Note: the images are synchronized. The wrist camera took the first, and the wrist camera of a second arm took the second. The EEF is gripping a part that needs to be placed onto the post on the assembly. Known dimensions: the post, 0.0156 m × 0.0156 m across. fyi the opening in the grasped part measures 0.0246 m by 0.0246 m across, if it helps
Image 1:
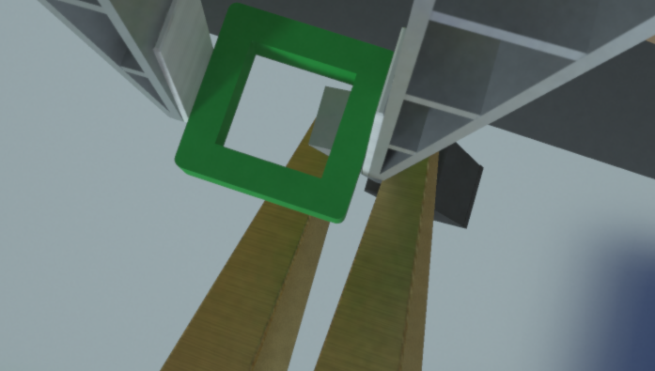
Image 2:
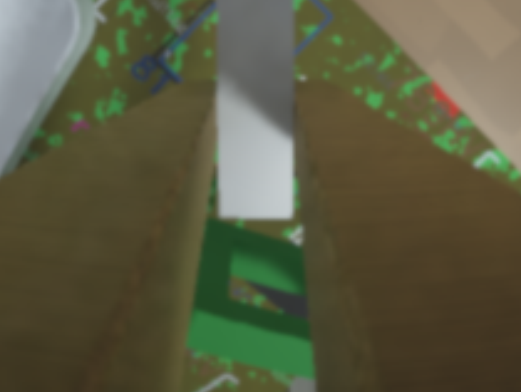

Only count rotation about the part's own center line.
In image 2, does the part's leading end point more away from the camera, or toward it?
Toward

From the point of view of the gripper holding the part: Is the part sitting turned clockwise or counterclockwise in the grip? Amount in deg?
Clockwise, 1.6 degrees

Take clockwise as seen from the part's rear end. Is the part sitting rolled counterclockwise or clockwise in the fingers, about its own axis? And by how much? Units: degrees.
Clockwise, 1.6 degrees
